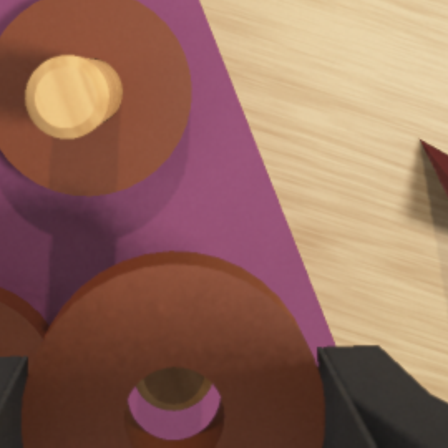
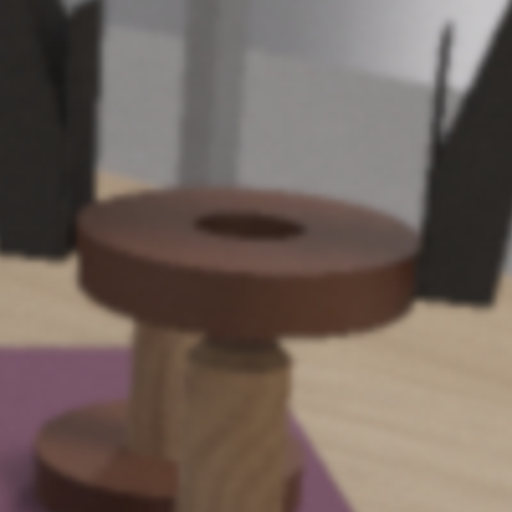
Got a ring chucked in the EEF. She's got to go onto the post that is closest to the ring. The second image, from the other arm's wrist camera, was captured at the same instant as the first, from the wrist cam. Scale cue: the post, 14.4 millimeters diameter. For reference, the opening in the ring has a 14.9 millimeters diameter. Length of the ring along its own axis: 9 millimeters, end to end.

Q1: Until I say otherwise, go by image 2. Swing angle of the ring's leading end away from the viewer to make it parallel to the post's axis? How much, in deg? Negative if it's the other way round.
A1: 0

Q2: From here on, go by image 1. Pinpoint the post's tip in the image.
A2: [173, 373]

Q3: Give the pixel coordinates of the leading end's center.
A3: [174, 392]

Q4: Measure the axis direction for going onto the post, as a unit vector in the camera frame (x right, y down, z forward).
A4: [-0.04, 0.03, 1.00]

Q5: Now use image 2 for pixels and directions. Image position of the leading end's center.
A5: [245, 289]

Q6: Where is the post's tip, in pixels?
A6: [241, 341]

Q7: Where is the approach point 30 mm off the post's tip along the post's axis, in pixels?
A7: [256, 119]

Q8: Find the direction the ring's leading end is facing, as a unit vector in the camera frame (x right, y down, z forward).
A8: [-0.05, 0.94, 0.34]

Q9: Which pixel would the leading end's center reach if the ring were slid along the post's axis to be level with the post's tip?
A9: [241, 342]

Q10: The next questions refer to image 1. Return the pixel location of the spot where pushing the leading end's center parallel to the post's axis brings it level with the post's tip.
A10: [174, 373]

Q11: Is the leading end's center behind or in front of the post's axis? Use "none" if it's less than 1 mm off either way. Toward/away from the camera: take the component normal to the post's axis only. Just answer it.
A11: none

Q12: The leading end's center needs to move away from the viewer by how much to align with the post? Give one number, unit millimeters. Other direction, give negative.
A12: -0.1
